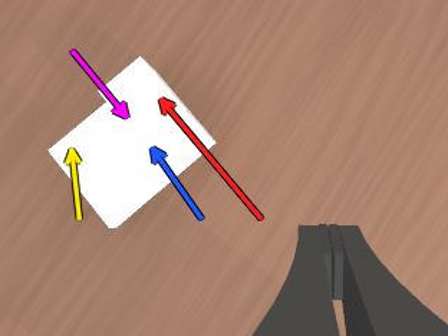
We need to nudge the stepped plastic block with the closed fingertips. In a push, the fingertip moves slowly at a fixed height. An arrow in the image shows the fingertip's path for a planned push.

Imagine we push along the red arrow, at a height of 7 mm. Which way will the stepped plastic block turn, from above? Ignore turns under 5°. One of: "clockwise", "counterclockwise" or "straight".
counterclockwise
